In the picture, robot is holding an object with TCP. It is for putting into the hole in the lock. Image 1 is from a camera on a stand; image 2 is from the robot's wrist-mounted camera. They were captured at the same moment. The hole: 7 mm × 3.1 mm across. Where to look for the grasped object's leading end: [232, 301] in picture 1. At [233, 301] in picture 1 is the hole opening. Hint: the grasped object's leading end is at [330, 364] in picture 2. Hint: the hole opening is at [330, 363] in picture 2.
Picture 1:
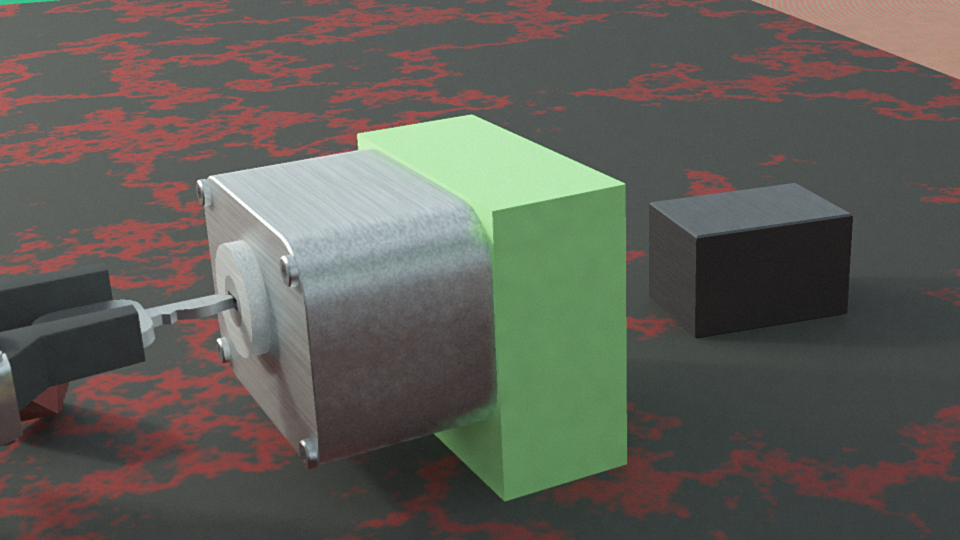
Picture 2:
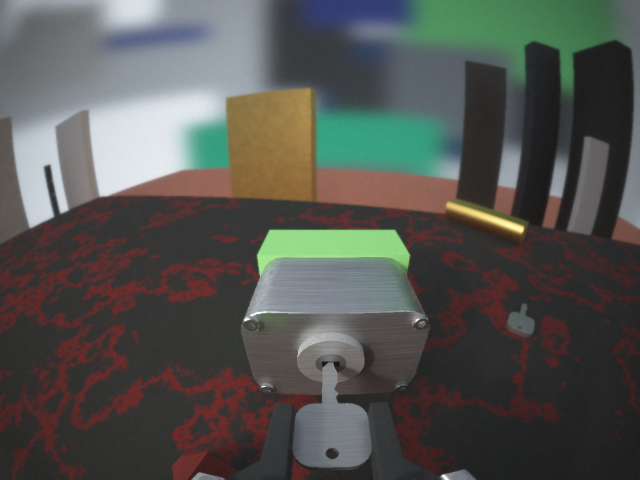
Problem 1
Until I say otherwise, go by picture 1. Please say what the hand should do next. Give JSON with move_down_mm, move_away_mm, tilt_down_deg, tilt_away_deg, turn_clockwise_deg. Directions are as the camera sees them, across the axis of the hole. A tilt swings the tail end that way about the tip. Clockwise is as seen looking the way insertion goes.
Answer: {"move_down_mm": 0.0, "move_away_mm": -0.1, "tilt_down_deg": 0, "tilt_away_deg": 0, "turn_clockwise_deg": 0}
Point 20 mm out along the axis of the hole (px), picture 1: [147, 319]
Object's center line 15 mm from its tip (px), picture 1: [168, 315]
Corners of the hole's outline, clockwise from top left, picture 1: [228, 290], [237, 299], [238, 312], [229, 302]
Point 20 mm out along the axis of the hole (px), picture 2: [331, 405]
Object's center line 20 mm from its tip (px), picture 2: [331, 406]
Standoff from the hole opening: 0 mm
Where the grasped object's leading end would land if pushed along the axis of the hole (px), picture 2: [330, 364]
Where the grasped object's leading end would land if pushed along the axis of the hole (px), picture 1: [233, 301]
